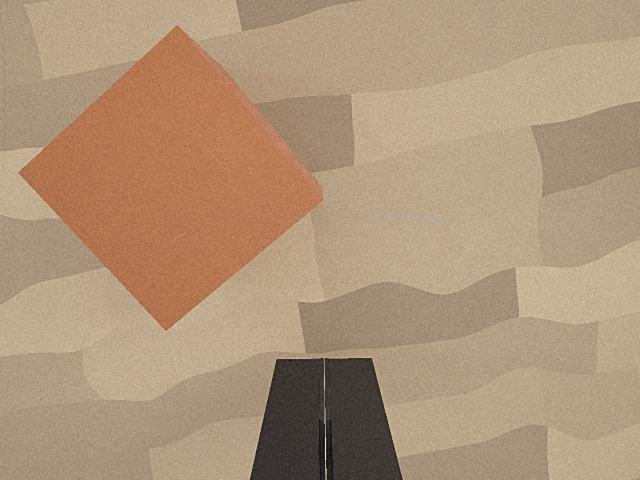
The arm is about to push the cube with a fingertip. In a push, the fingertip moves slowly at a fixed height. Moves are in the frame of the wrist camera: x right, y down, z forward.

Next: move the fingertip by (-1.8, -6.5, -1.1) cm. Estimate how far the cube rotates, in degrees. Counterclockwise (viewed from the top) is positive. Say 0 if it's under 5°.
30

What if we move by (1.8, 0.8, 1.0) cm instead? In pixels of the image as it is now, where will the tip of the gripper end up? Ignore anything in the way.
(385, 403)
